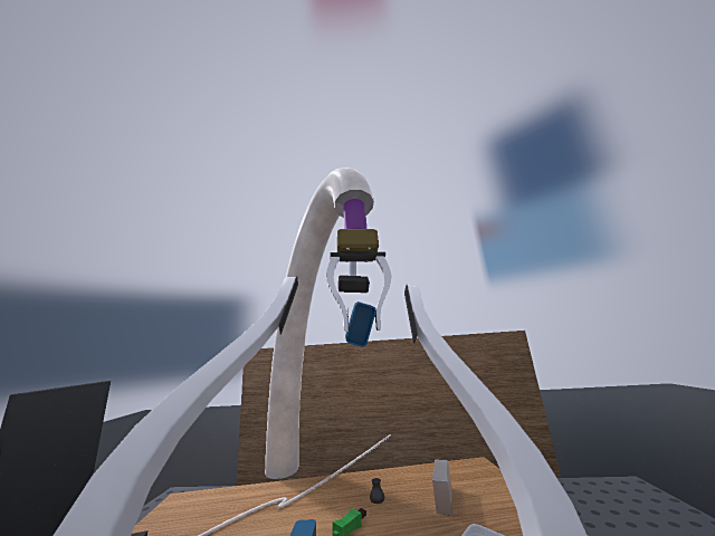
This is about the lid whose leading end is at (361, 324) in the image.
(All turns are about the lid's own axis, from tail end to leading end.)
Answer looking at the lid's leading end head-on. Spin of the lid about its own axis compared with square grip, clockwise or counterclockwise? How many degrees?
17° clockwise
